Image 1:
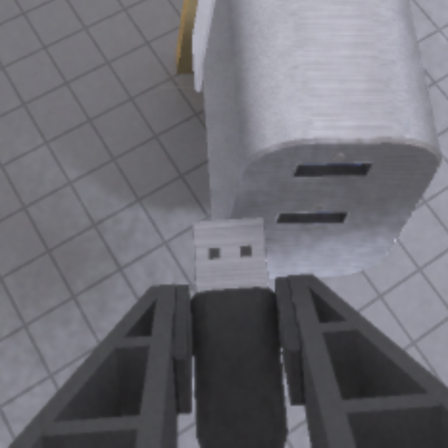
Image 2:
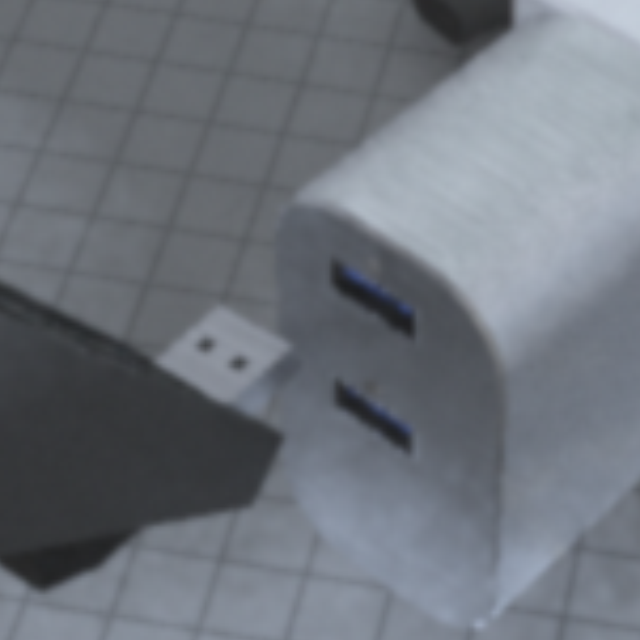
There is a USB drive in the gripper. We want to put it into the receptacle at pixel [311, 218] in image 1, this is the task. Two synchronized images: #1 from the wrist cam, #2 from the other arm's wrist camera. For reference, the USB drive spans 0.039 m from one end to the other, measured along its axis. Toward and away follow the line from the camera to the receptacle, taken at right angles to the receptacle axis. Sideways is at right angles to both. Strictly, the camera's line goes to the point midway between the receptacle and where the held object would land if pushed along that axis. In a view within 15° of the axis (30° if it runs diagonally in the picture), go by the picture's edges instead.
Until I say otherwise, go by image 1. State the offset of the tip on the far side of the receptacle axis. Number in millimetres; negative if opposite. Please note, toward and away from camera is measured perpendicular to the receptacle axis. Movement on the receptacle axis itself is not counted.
-6
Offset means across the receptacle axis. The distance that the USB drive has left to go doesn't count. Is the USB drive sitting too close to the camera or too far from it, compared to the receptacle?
Too close
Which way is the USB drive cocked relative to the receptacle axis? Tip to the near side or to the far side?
Near side
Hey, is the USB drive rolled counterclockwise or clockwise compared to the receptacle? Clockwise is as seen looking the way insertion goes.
Counterclockwise
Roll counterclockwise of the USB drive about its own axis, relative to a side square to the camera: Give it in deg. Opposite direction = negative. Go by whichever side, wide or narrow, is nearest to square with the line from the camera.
+0.1
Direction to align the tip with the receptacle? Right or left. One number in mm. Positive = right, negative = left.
+15
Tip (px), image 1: (228, 222)
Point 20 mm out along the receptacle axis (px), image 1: (326, 335)
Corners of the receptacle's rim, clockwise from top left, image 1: (279, 213), (348, 212), (343, 222), (275, 224)
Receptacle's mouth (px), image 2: (373, 417)
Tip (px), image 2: (260, 336)
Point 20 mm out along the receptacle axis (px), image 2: (249, 521)
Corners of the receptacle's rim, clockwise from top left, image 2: (333, 375), (414, 430), (414, 458), (333, 403)
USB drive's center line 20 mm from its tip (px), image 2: (136, 448)
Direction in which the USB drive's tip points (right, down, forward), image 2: [0.62, -0.59, 0.52]
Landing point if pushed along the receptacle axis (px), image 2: (272, 327)
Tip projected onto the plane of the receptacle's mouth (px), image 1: (227, 211)
